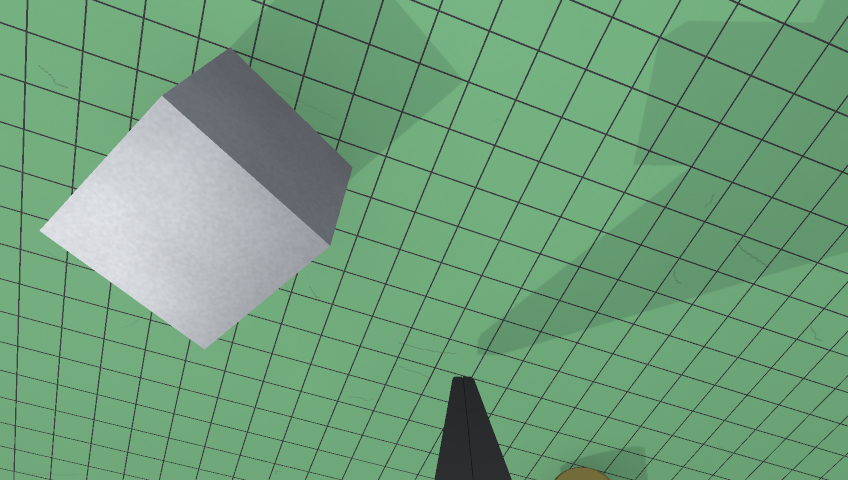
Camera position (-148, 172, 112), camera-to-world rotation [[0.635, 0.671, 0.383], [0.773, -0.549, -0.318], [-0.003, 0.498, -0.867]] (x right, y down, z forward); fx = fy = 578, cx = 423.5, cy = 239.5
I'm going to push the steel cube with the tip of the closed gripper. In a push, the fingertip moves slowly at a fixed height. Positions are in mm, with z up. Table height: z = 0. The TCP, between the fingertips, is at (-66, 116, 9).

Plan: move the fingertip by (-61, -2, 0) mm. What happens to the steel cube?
It slides along with almost no turn.

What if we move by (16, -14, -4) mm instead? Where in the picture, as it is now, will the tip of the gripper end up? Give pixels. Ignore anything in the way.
(455, 431)
